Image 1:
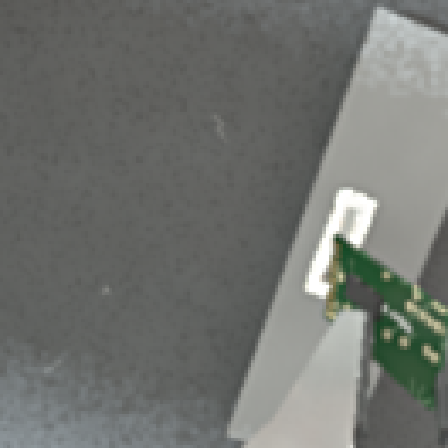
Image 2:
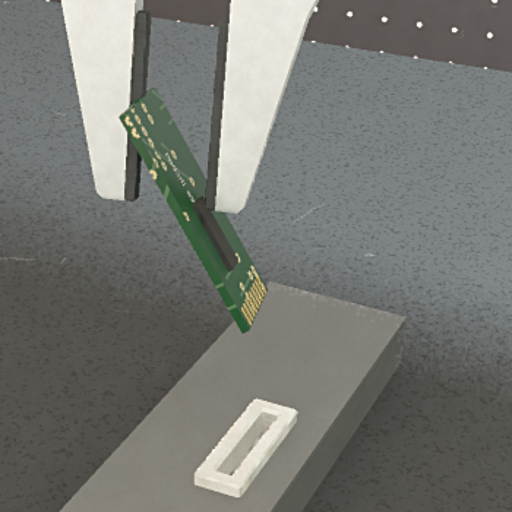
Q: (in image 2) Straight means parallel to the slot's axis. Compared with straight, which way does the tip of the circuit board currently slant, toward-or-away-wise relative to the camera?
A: Toward the camera
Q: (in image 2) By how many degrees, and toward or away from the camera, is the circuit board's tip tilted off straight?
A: 14 degrees, toward the camera.
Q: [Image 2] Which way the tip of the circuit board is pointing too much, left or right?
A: It points too much to the right.
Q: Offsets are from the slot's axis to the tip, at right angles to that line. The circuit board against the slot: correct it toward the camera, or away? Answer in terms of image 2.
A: toward the camera
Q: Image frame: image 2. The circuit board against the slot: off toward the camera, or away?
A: away
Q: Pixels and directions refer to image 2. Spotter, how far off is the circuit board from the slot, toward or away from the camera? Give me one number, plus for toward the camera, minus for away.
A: -1.0 mm
